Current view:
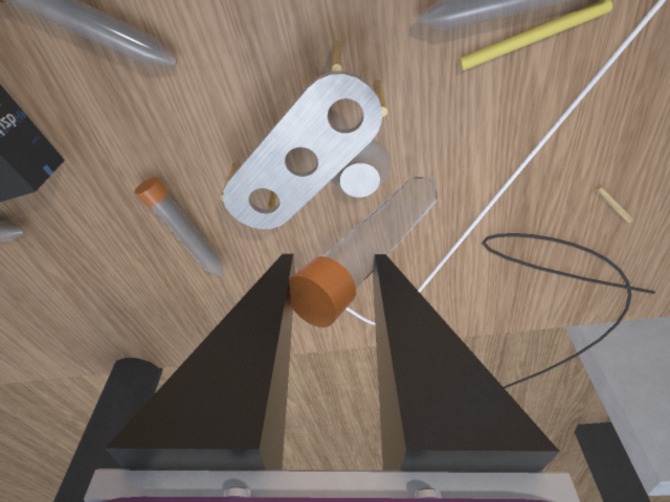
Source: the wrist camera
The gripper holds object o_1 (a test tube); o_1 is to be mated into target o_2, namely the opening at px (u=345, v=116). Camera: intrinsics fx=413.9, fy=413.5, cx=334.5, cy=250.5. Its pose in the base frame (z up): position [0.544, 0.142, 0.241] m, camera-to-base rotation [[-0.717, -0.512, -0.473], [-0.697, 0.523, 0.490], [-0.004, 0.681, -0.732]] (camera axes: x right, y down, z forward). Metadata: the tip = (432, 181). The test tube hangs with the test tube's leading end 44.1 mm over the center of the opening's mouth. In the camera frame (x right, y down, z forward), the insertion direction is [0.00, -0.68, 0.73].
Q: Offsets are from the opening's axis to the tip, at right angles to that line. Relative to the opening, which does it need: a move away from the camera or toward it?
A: toward
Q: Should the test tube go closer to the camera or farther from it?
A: Closer
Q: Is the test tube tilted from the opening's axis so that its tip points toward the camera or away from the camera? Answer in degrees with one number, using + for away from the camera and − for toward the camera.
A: 15.1
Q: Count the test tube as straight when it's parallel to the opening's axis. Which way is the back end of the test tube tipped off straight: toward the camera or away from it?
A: The back end is tipped toward the camera.
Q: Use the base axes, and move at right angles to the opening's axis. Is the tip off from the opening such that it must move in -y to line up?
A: no
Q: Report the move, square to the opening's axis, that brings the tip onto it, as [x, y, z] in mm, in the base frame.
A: [33.9, 19.6, 0.0]
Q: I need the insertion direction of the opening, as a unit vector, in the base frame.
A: [0.00, 0.00, -1.00]
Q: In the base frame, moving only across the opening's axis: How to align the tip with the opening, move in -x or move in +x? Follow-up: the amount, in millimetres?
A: +x, 33.9 mm
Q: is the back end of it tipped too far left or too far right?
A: left
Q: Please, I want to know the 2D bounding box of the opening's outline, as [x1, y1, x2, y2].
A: [327, 98, 363, 133]
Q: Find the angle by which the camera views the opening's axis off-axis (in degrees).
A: 24.9°
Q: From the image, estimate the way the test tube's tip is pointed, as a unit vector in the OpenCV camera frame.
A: [0.54, -0.49, 0.68]
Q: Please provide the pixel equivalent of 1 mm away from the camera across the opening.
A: 1.9
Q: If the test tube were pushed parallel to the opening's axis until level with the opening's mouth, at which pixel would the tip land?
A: (418, 134)
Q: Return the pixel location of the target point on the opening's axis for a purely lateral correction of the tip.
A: (347, 162)
